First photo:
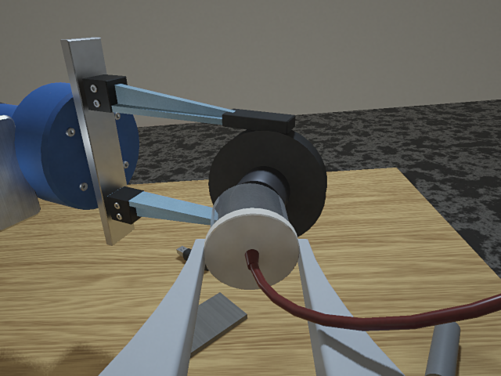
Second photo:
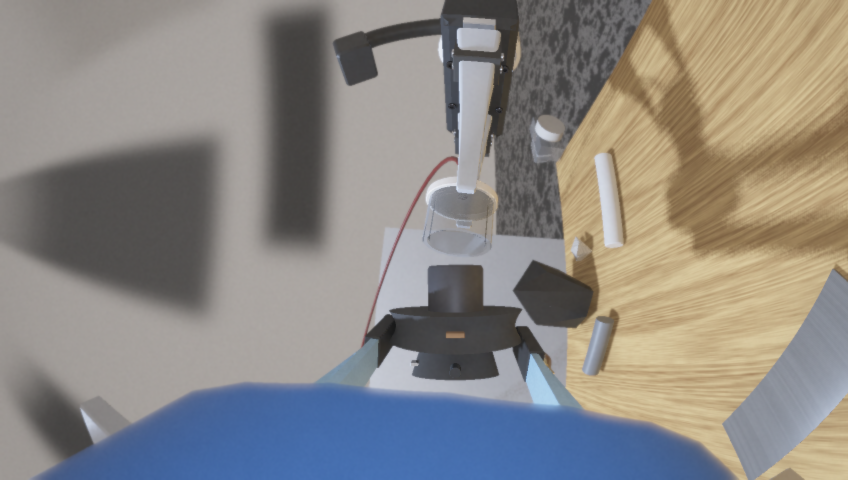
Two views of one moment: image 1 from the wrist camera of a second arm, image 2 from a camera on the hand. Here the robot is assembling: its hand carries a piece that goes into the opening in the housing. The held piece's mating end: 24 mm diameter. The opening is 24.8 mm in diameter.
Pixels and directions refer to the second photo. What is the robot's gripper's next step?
Tilt the piece's rear end 8° left and 16° closer to the camera, pivoting on its tip. Move the piece 0.7 mm left and 3.4 mm closer to the camera. Then push it straight in.
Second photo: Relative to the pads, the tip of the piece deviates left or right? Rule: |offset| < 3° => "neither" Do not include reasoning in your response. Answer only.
Left
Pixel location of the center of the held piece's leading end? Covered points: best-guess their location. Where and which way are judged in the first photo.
[256, 205]
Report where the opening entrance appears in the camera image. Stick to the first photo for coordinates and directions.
[248, 216]
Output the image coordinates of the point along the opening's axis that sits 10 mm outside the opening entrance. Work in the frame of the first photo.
[247, 203]
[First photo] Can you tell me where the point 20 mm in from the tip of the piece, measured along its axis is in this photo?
[265, 189]
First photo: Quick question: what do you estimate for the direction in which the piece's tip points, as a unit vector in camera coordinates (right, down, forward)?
[-0.24, 0.35, -0.91]
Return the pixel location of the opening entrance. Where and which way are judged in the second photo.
[456, 244]
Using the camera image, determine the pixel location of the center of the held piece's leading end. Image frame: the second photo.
[455, 266]
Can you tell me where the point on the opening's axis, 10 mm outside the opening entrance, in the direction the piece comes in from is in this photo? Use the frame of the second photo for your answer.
[453, 265]
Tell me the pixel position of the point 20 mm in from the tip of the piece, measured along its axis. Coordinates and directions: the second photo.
[455, 312]
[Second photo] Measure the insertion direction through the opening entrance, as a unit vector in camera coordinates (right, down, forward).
[0.15, -0.90, 0.40]
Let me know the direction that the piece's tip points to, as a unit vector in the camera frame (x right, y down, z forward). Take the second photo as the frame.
[0.00, -0.99, 0.14]
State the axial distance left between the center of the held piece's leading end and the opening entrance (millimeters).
8.9
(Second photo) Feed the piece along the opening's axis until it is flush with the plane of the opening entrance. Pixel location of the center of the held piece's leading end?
[457, 247]
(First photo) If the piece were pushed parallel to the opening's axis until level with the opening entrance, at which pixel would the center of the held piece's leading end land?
[257, 217]
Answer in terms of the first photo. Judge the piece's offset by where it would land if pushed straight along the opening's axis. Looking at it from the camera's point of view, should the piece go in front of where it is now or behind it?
front
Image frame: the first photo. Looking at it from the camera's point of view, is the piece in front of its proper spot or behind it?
behind
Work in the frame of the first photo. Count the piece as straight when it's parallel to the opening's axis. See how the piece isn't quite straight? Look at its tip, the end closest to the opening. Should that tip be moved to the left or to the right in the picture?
Right
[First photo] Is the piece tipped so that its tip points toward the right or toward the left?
Its tip points toward the left.
